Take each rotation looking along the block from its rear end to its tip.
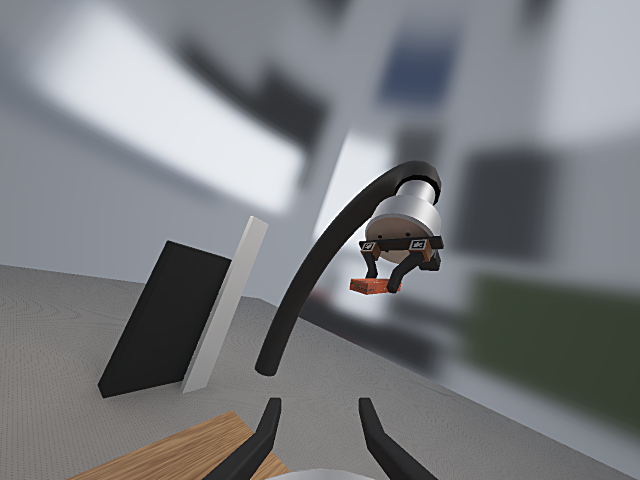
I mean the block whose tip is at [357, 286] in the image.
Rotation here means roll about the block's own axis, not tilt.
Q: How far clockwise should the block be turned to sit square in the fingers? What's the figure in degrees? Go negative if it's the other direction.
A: 9
